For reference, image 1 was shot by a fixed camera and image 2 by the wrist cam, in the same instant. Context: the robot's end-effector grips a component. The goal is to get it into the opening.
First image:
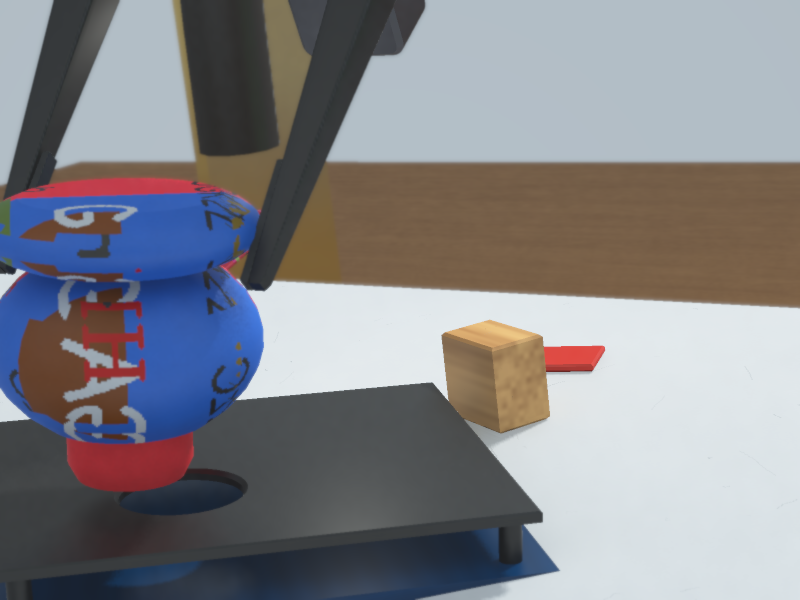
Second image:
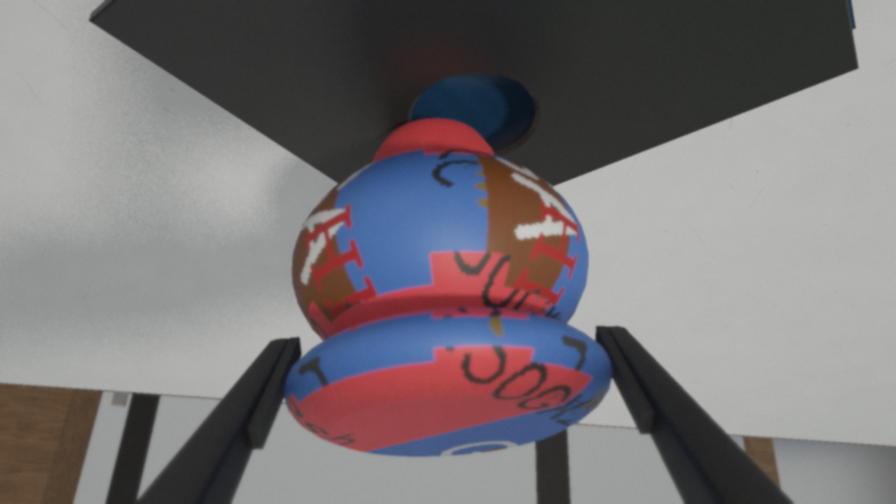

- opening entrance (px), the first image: (181, 490)
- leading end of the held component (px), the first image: (131, 472)
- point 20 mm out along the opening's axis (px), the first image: (175, 402)
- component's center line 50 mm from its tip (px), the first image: (123, 245)
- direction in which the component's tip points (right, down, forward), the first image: [-0.01, 0.97, 0.24]
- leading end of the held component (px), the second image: (433, 153)
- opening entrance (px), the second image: (473, 120)
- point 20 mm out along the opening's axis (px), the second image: (479, 197)
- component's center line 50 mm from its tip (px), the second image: (447, 370)
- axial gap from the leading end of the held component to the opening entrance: 5 mm
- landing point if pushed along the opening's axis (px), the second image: (432, 136)
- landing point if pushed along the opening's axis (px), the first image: (133, 494)

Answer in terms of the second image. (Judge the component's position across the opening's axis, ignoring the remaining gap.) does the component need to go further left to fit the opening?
no

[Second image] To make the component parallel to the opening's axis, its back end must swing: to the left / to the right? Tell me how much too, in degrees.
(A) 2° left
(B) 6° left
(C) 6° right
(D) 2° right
A

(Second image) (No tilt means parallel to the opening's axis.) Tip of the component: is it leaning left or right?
Left.

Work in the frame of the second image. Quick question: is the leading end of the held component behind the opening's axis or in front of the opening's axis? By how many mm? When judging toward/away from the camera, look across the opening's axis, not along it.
behind, 5 mm

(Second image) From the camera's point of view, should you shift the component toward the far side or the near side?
The near side
